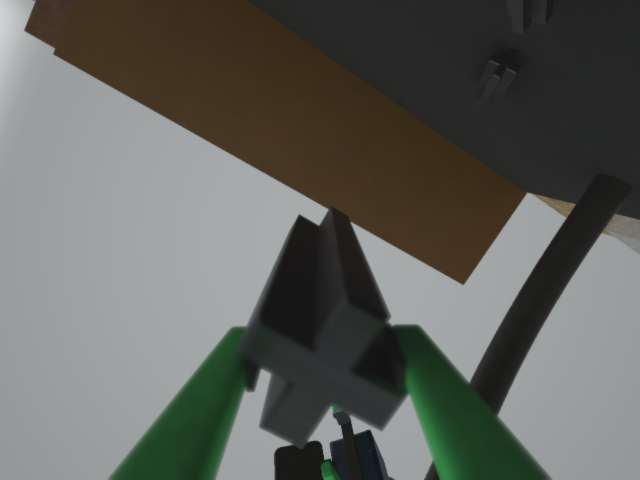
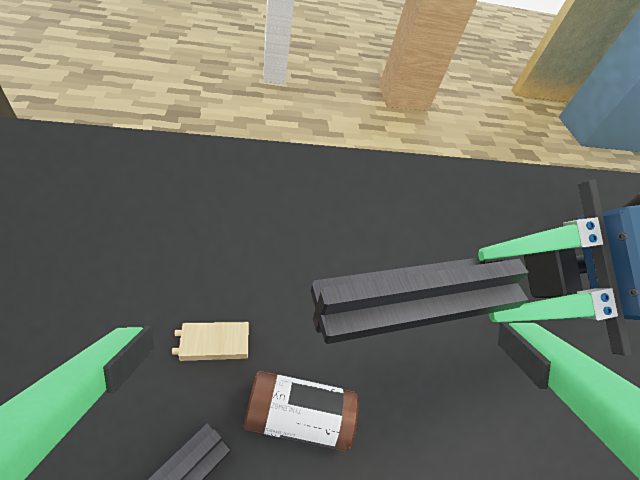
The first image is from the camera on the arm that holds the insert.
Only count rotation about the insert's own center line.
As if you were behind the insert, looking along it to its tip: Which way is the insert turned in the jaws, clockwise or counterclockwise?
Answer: clockwise
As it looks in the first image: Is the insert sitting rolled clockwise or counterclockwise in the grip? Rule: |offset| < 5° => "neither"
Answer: clockwise
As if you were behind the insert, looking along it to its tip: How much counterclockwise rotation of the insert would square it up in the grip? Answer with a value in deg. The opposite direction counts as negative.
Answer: 31
